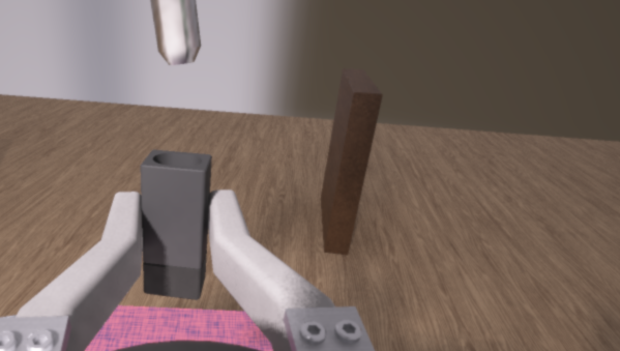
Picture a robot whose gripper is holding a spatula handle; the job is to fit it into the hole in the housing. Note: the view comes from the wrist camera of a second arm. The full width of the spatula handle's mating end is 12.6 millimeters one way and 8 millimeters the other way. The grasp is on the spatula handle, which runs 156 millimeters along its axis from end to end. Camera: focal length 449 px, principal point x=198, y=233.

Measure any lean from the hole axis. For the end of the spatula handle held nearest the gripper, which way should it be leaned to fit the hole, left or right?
right
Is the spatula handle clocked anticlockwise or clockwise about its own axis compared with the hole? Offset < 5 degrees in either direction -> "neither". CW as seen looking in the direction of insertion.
neither
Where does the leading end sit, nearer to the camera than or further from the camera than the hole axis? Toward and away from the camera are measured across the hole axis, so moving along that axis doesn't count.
nearer
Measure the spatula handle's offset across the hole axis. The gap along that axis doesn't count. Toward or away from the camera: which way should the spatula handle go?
Away from the camera
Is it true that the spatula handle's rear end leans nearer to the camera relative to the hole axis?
no
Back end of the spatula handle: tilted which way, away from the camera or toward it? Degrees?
Away from the camera, 3°
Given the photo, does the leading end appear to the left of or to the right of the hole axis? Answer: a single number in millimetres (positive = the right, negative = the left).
0.8
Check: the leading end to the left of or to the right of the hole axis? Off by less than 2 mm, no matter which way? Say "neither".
neither
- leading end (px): x=181, y=63
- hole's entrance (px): x=177, y=159
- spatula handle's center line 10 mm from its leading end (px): x=176, y=25
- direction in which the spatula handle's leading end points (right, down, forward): [0.13, 0.89, 0.44]
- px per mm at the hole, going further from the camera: 1.0
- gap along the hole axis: 30.0 mm
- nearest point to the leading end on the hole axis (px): x=178, y=62
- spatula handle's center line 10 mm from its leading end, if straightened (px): x=182, y=25
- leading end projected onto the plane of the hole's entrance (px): x=179, y=161
